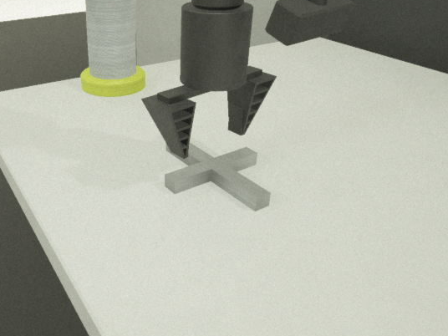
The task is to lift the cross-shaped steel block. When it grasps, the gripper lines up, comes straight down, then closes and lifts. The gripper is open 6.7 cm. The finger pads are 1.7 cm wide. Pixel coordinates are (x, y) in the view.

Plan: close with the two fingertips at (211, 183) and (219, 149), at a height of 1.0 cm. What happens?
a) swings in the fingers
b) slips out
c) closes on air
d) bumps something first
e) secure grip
e
